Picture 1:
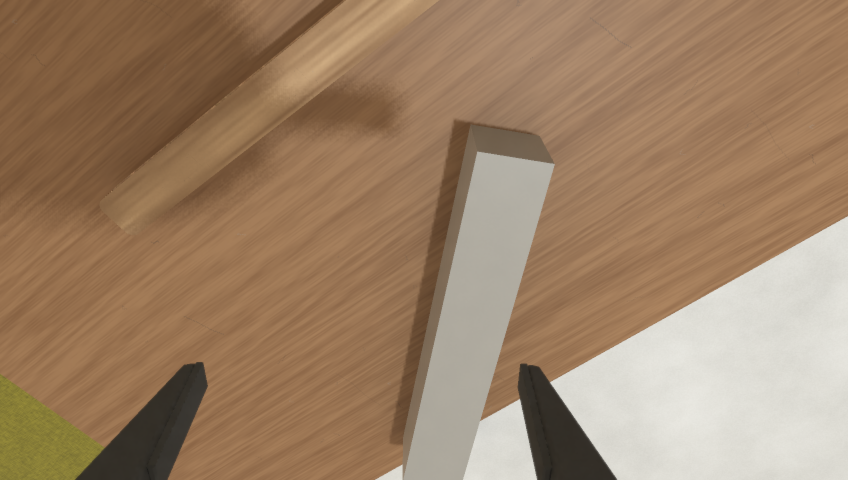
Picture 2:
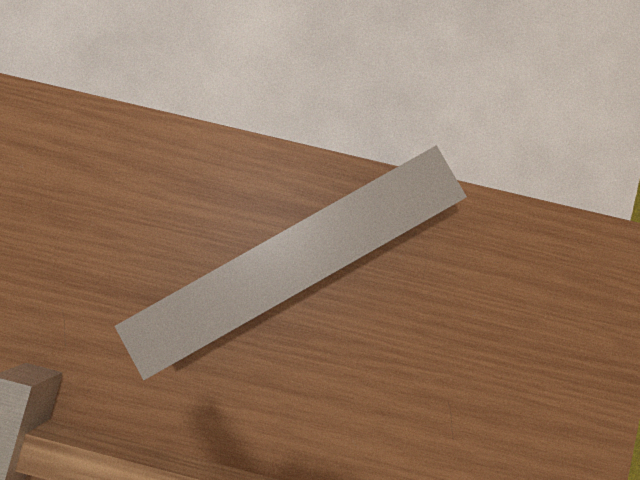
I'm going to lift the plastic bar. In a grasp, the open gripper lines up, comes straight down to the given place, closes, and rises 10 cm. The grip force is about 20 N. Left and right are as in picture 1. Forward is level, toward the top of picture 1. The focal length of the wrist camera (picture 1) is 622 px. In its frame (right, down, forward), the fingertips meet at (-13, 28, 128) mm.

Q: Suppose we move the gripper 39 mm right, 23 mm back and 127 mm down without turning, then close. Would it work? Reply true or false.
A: true

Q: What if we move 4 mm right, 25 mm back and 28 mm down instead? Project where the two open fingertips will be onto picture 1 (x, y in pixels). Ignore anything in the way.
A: (267, 376) and (509, 377)

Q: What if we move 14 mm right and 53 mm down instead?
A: (311, 247) and (539, 249)
